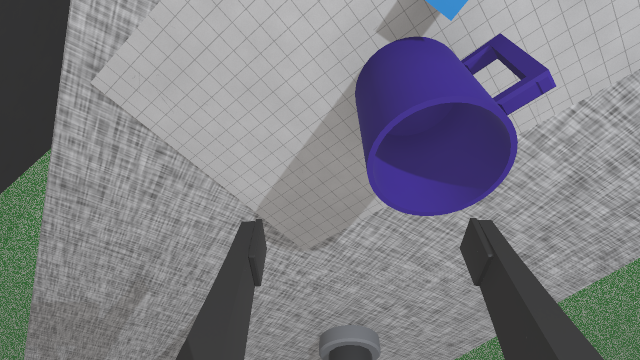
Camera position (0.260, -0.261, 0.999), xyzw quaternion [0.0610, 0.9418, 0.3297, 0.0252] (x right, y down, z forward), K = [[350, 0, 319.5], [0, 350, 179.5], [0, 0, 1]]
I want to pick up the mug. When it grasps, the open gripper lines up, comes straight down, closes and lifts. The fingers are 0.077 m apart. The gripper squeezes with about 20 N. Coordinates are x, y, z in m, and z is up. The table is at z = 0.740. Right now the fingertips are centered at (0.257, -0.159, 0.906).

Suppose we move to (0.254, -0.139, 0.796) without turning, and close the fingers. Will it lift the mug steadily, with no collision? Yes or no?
Yes

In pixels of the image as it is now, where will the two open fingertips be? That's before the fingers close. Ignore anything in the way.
(296, 130) and (412, 129)

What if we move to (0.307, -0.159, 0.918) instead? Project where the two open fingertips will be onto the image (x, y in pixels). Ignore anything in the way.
(127, 269) and (333, 268)

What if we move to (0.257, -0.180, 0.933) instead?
(235, 255) and (503, 254)

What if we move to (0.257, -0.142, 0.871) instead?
(281, 204) and (437, 204)

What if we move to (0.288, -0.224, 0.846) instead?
(174, 25) and (360, 22)
